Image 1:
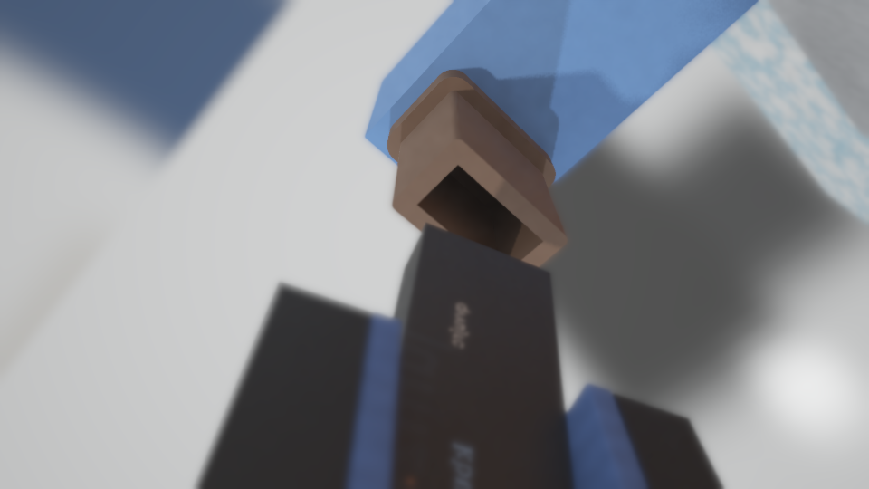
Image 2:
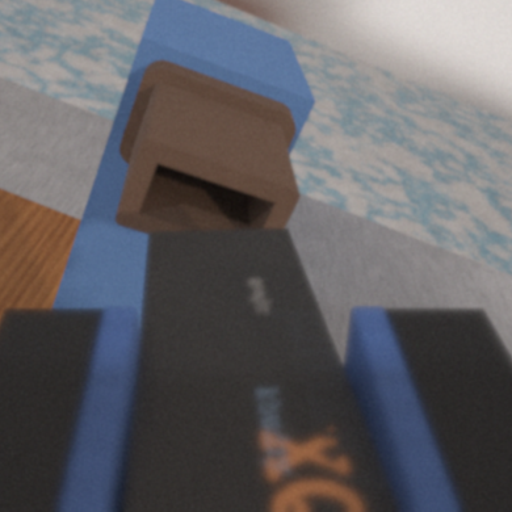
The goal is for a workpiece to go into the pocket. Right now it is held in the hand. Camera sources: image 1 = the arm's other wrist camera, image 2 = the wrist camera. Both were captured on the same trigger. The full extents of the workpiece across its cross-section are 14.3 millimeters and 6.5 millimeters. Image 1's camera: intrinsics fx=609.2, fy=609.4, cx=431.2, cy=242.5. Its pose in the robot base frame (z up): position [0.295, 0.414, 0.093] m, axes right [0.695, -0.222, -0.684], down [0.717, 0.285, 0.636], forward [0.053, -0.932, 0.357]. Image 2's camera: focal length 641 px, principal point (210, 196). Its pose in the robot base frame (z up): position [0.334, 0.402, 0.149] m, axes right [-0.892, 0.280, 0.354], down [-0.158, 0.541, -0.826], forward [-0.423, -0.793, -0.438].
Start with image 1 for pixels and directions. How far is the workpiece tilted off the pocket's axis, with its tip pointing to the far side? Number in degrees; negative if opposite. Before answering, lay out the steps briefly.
Tip at (476, 268)
20 mm back along its center line: (467, 415)
If it were straight, that would be at (491, 400)
The difference has a component of 13.4 px to the far side
At about 9.38 px/mm, that's 13.4 / 9.38 = 1.4 mm
Its tail end leans asin(1.4 / 20) = 4° that way, so its tip points to the near side
Answer: -4
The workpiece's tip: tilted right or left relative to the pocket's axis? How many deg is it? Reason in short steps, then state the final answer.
Tip at (476, 268)
20 mm back along its center line: (467, 415)
If it were straight, that would be at (491, 400)
The difference has a component of 25.3 px left
At about 12.6 px/mm, that's 25.3 / 12.6 = 2.0 mm
Its tail end leans asin(2.0 / 20) = 6° that way, so its tip points right
Answer: 6° right
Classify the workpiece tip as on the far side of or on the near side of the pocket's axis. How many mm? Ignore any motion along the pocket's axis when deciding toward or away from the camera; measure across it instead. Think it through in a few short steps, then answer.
Image 1: tip at (476, 268), pocket at (481, 223)
Image 2: tip at (218, 256), pocket at (206, 208)
Let g be the gap along the axis, d the offset away from image 1's camera, and s the offset to the right in image 1
s ≈ -1.2 mm
In image 1 it looks 4.7 mm out along the axis: 0.46 g + 0.89 d + 0.02 s = 4.7
In image 2 it looks 5.1 mm out along the axis: 0.49 g - 0.75 d + 0.45 s = 5.1
Solving: g = 11.0 mm, d = -0.4 mm
Answer: 0.4 mm to the near side
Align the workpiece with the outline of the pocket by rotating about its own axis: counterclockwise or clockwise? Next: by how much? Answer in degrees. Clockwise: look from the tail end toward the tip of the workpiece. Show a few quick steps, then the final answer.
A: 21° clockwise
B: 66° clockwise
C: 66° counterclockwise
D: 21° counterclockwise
Across its tip, its midline runs from (414, 244) to (536, 291)
Matched to the pocket, that would run from (427, 227) to (521, 306)
So it's rolled about 21° counterclockwise
Answer: A
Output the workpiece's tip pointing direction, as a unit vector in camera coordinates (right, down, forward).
[0.10, -0.55, 0.83]
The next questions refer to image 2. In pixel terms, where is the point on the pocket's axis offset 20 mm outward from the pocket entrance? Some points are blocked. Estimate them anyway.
(206, 312)
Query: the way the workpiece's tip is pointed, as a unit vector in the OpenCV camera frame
[-0.05, -0.37, 0.93]
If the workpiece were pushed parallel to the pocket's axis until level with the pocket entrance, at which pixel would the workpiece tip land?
(216, 206)
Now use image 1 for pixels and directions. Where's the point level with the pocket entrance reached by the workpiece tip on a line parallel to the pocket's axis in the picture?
(471, 221)
